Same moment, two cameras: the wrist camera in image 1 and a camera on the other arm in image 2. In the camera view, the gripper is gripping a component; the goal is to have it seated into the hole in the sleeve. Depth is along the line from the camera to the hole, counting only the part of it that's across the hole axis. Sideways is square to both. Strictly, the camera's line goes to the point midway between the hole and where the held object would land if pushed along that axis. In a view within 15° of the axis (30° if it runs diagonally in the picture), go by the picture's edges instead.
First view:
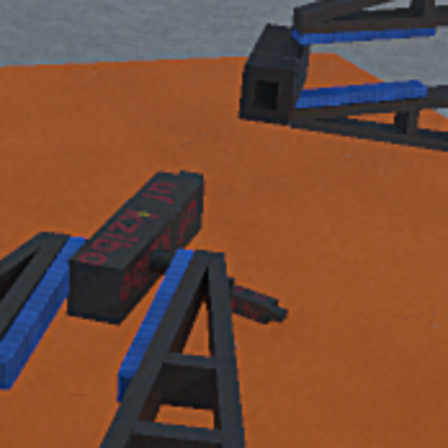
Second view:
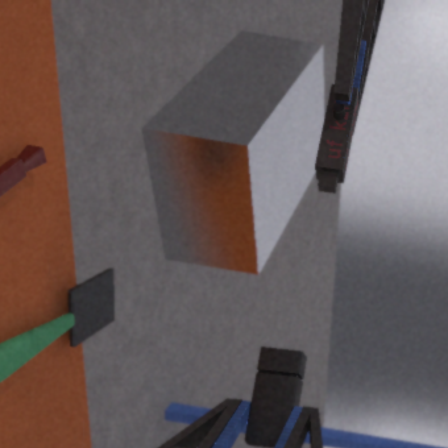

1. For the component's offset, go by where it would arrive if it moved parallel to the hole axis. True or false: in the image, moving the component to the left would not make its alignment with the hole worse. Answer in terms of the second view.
True
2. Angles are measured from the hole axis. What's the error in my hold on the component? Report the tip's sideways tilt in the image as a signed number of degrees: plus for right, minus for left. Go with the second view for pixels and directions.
-2°
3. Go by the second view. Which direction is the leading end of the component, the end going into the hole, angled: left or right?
left
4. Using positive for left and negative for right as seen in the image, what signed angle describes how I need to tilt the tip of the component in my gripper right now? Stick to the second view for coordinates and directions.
-2°
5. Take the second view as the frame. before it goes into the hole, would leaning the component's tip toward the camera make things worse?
yes
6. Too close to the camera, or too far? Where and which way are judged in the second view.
Too far.
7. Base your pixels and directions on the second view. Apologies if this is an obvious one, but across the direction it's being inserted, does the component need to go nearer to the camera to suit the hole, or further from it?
nearer
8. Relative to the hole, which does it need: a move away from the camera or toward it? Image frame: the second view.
toward
